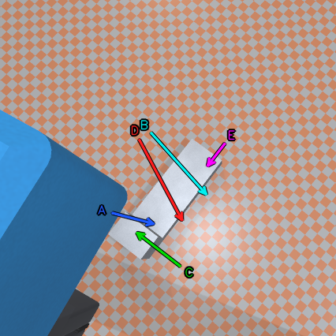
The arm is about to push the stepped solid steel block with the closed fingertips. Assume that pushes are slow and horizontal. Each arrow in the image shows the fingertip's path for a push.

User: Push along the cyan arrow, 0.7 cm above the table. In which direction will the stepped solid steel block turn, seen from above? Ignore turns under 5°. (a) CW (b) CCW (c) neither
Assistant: a
